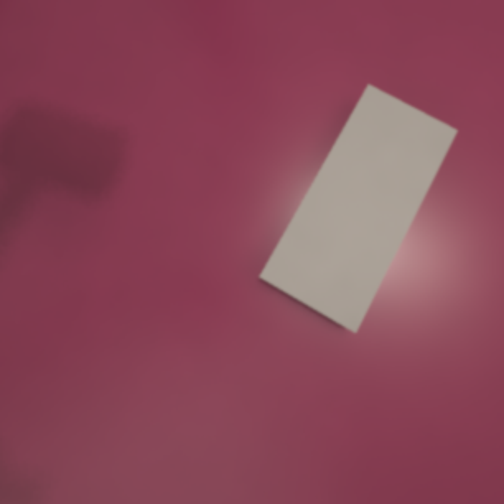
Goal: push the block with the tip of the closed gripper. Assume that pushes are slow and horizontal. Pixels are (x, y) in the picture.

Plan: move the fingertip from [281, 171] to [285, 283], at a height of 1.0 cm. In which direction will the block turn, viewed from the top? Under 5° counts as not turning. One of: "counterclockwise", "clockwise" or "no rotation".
counterclockwise

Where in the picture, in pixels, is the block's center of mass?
[358, 205]

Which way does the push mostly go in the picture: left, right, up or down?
down
